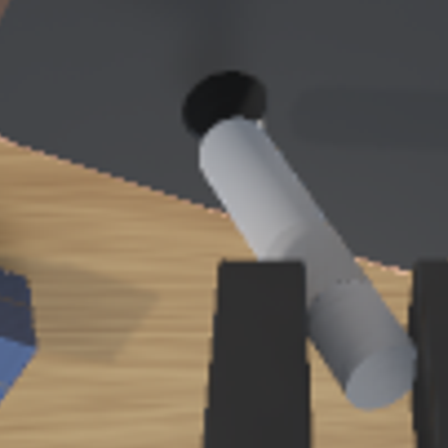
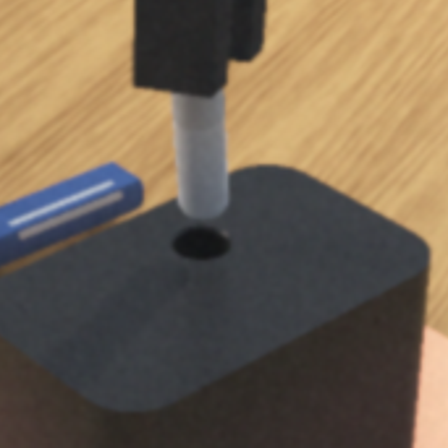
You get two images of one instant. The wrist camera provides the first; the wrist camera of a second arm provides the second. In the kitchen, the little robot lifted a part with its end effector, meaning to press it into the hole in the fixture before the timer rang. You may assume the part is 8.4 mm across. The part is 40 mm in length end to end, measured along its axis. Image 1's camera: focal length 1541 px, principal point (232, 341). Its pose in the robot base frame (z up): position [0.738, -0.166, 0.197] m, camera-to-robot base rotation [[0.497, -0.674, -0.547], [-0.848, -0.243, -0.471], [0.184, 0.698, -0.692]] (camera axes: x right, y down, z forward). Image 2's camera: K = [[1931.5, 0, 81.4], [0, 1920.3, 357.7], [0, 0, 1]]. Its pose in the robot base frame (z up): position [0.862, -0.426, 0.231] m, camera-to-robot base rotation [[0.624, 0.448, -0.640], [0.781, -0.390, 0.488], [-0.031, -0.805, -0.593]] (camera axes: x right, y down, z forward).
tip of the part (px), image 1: (230, 146)
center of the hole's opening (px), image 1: (226, 108)
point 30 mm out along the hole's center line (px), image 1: (279, 280)
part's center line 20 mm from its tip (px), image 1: (301, 253)
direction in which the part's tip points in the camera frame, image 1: [-0.38, -0.65, 0.66]
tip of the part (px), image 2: (204, 204)
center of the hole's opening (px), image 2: (201, 242)
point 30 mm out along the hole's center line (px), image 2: (202, 85)
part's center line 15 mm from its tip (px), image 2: (200, 136)
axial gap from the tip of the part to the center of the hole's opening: 7.2 mm
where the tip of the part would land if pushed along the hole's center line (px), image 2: (203, 239)
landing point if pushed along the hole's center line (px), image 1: (218, 108)
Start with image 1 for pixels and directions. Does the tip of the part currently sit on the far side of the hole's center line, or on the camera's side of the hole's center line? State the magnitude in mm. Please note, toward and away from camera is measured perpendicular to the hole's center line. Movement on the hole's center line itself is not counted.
0.3 mm to the camera's side
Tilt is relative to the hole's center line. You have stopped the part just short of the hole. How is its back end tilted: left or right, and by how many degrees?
Right, 11°
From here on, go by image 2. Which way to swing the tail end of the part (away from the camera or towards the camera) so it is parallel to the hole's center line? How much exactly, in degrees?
11 degrees away
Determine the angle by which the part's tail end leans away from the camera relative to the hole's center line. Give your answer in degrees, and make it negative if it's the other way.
-11
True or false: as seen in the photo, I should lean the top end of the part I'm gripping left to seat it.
False
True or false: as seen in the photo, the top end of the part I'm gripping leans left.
True
